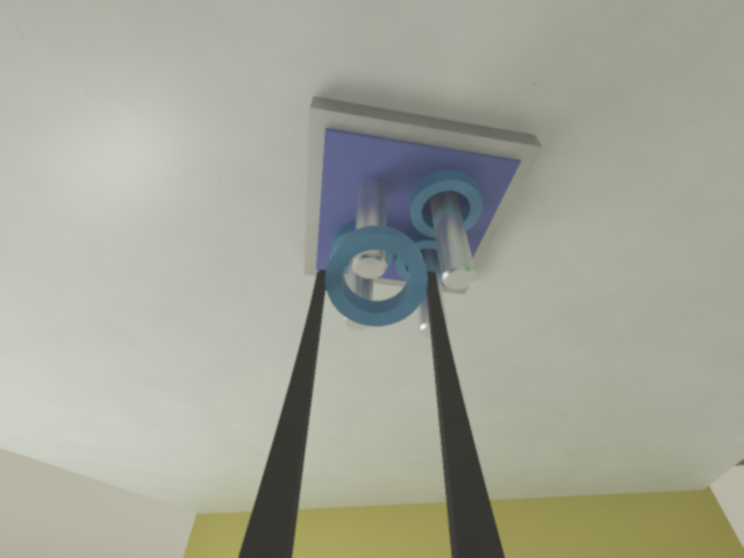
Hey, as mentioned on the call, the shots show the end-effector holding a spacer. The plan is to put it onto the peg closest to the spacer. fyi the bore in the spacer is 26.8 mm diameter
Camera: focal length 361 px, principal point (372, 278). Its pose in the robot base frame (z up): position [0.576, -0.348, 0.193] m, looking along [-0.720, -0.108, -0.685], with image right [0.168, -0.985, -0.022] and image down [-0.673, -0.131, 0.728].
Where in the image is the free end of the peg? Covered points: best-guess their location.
(369, 268)
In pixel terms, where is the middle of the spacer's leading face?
(376, 271)
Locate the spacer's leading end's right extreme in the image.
(424, 273)
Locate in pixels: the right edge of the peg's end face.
(384, 268)
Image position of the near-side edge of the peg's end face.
(369, 257)
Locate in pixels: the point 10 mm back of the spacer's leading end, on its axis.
(376, 281)
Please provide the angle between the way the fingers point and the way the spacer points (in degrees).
25.4°
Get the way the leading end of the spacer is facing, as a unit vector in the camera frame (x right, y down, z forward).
[0.01, -0.41, 0.91]
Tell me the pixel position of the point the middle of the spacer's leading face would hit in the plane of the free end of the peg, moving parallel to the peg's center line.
(376, 256)
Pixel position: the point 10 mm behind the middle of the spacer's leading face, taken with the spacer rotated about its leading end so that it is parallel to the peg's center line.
(375, 290)
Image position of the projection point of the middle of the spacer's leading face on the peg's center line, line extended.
(369, 284)
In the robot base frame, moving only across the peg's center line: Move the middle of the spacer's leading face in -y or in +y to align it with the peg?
+y
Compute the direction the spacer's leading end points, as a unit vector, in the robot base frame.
[-0.38, -0.06, -0.92]
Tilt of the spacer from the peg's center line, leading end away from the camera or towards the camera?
Away
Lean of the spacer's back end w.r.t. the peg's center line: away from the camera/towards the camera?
Towards
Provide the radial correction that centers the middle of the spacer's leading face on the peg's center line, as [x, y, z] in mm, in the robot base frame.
[-8.0, 1.7, 0.0]
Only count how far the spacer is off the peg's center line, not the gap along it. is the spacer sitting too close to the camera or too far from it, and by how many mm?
too close to the camera, 8 mm
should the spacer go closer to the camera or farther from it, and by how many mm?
farther from the camera, 8 mm
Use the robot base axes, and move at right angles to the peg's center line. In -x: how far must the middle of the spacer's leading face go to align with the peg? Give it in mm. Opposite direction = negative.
8
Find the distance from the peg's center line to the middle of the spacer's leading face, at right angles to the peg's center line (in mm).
8 mm
